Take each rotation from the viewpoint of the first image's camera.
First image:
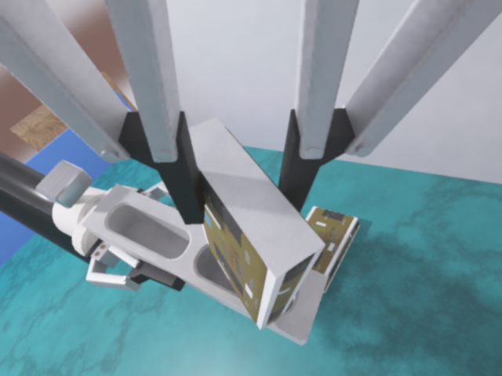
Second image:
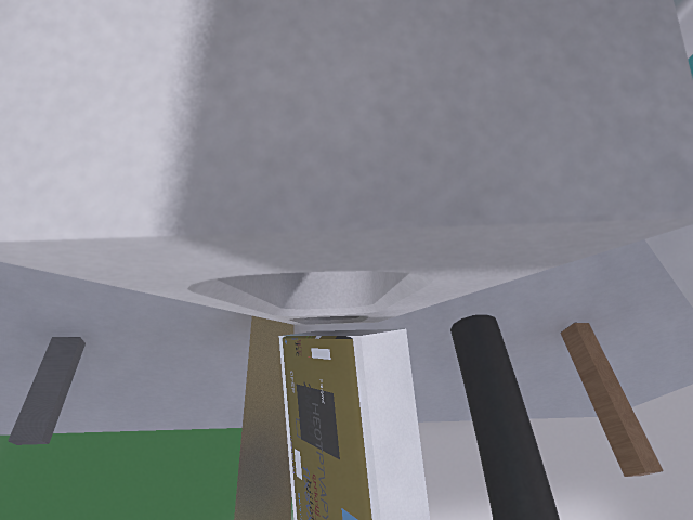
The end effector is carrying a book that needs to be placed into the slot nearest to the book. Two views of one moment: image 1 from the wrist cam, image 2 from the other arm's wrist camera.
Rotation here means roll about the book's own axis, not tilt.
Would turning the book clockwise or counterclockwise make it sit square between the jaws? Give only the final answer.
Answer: clockwise
